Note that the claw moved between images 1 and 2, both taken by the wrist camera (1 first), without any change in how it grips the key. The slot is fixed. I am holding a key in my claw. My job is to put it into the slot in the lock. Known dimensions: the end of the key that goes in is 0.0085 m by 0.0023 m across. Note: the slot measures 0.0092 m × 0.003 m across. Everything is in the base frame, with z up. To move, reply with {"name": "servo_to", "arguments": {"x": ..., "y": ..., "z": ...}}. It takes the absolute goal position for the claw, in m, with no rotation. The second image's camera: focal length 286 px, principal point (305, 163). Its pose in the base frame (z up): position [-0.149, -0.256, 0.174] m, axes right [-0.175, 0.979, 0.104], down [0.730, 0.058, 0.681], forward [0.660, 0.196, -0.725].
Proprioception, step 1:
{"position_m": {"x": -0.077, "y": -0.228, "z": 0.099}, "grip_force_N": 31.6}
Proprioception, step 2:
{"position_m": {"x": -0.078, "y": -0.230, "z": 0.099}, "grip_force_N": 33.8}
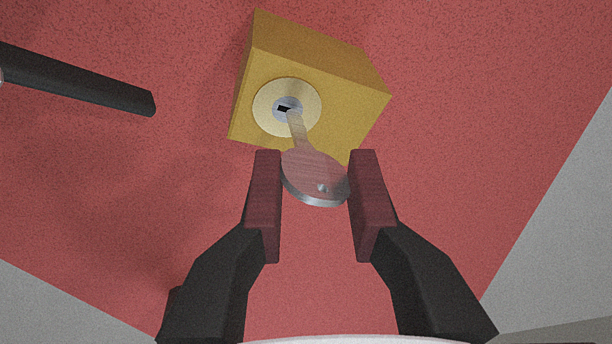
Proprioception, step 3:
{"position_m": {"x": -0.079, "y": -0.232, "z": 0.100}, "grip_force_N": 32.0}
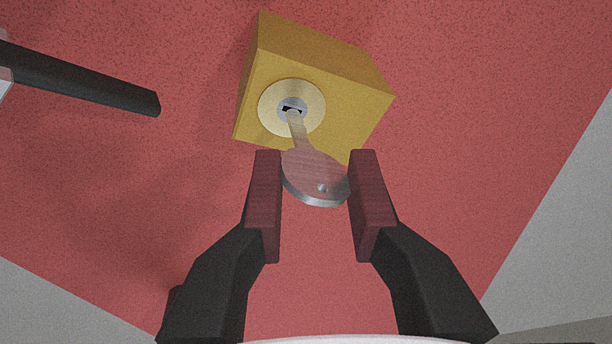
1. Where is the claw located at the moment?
{"x": -0.079, "y": -0.232, "z": 0.100}
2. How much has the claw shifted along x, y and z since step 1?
{"x": -0.002, "y": -0.004, "z": 0.001}
